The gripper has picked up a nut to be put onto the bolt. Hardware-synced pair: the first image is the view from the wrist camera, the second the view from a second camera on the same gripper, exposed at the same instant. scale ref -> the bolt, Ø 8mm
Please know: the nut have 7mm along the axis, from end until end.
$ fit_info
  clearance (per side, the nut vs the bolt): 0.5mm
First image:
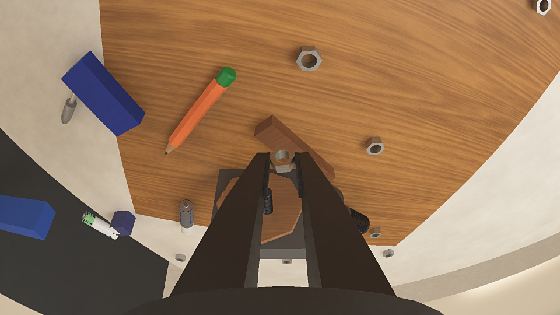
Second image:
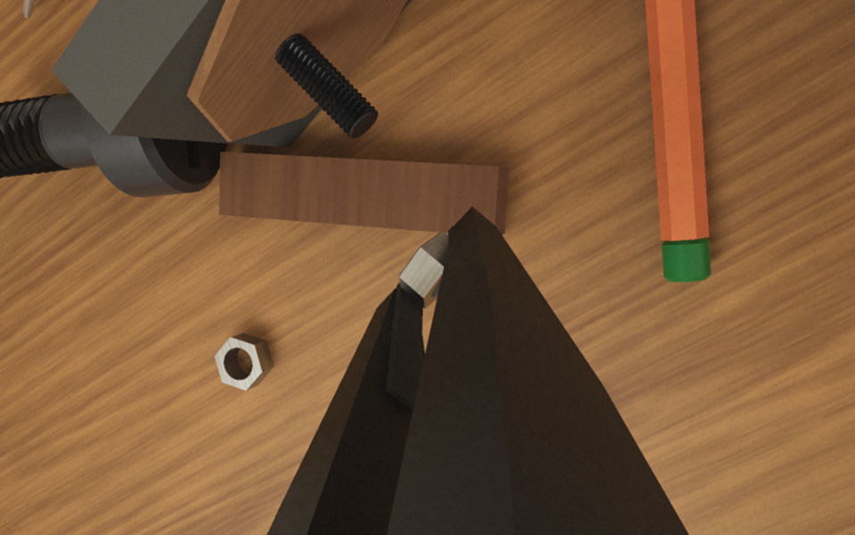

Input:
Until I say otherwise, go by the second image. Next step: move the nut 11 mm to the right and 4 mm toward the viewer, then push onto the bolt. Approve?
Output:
Not yet. Tilt the nut's rear end 6° to the left and 4° away from the viewer, pivoting on its leading end. Then make that move, and slide it straight on.
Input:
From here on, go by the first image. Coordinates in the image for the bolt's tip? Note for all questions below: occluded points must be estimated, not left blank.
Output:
[266, 191]
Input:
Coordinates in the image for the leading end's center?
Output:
[283, 163]
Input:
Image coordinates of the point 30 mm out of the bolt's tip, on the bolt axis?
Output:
[263, 161]
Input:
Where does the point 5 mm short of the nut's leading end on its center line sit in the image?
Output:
[282, 158]
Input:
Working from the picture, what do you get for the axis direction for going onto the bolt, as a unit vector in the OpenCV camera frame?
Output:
[0.01, 0.67, 0.74]
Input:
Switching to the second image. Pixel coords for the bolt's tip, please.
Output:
[364, 125]
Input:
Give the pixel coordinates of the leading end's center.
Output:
[420, 259]
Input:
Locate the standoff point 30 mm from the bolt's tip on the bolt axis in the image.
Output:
[468, 231]
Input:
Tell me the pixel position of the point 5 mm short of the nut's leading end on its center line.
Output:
[439, 274]
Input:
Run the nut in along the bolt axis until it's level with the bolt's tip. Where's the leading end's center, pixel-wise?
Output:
[331, 166]
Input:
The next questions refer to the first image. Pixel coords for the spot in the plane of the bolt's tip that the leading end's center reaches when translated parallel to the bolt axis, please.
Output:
[283, 191]
